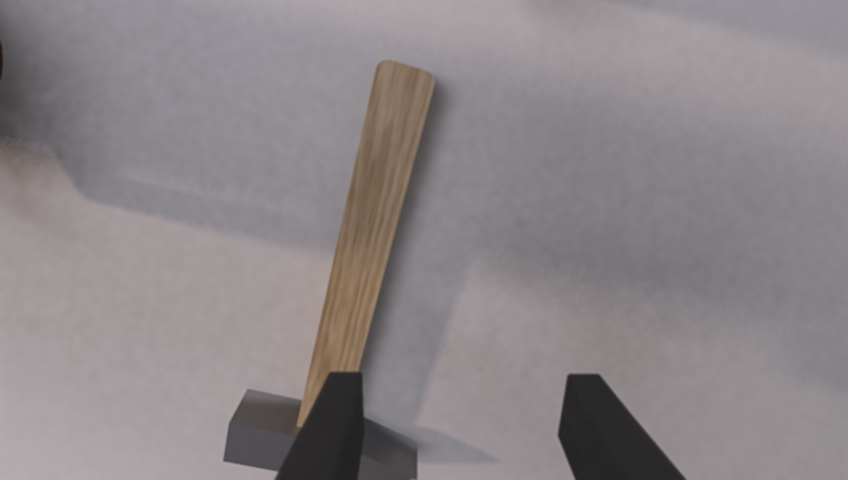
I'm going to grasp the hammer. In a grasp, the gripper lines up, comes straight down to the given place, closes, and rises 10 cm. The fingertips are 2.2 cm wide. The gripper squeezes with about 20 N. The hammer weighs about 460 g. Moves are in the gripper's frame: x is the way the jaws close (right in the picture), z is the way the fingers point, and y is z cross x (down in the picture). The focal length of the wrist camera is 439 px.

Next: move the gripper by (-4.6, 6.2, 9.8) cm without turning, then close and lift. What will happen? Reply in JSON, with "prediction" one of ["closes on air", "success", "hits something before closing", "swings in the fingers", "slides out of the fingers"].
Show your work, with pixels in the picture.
Open fingertips: (301, 367) and (404, 368)
Their height above the table: 0.5 cm
Way in: clear.
The fingers overlap it by 1.5 cm from their tips.
Width at the pads: 3.1 cm
Once gripped, the pads press on it head-on.
Weight: about 460 g
Center of mass: (315, 422), 3.0 cm horizontally from the middle of where it's gripped
The pads can hold that.
Answer: {"prediction": "success"}
